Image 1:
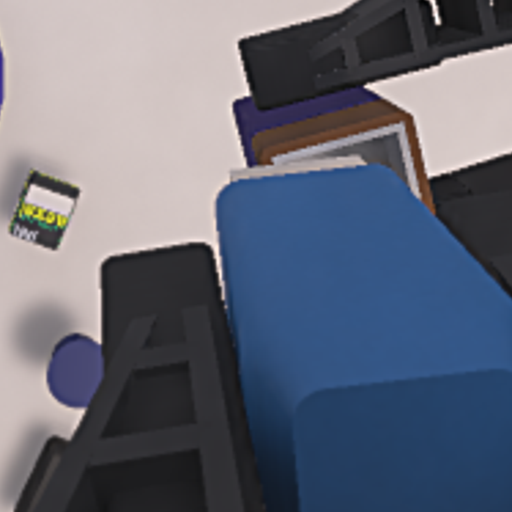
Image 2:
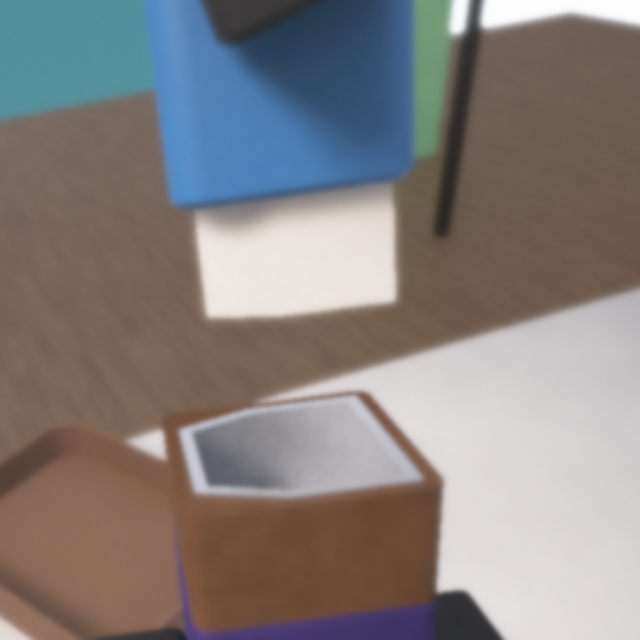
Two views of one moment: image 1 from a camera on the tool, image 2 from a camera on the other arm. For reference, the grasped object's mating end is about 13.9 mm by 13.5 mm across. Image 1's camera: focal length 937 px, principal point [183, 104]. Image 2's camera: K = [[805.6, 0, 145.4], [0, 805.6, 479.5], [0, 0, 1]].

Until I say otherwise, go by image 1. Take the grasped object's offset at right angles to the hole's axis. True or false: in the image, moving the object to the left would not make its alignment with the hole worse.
False
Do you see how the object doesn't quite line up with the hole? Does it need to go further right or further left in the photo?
It needs to go further right.
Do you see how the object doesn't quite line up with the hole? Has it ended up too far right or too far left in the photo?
It's ended up too far left.
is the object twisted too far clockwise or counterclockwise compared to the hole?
clockwise
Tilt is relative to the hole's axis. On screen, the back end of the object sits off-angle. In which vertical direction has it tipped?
Down
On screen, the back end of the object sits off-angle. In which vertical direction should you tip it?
Up
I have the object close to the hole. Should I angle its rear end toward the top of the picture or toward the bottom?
Top
